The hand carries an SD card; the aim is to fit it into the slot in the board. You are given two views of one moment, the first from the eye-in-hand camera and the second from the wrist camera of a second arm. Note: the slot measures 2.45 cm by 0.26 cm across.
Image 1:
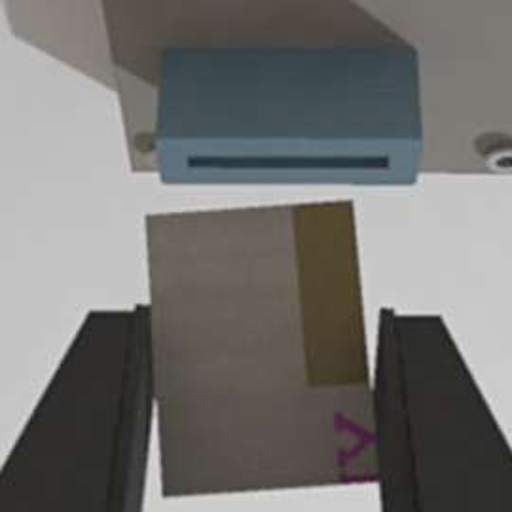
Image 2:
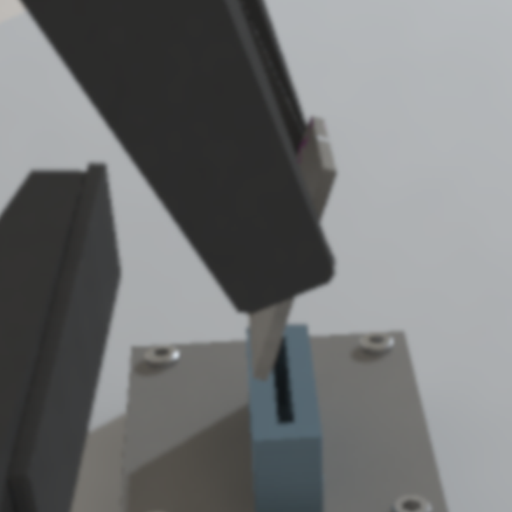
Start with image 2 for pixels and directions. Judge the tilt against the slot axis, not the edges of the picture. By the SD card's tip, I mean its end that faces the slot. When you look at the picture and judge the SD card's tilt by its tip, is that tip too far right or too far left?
The tip is too far left.
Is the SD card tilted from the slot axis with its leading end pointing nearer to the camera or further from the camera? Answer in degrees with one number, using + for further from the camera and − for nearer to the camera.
-6
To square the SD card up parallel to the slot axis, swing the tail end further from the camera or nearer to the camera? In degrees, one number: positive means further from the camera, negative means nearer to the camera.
-6
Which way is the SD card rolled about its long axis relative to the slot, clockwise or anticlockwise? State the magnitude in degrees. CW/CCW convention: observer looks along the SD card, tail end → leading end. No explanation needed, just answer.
1 degree clockwise
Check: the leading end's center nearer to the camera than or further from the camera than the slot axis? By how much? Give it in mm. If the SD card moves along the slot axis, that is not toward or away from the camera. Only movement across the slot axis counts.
4.6 mm nearer
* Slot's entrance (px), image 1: (287, 162)
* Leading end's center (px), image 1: (248, 208)
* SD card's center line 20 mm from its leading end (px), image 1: (262, 381)
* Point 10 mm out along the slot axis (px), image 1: (287, 233)
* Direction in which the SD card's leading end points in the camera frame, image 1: [-0.07, -0.98, 0.20]
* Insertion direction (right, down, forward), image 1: [0.03, -0.86, 0.51]
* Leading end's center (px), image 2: (256, 343)
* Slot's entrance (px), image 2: (281, 378)
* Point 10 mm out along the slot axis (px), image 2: (279, 319)
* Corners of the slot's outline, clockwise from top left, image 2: (269, 336), (285, 336), (295, 423), (277, 424)
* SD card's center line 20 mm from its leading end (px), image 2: (298, 218)
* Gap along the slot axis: 8.9 mm
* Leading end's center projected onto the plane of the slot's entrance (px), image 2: (258, 395)
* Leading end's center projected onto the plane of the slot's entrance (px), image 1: (250, 145)
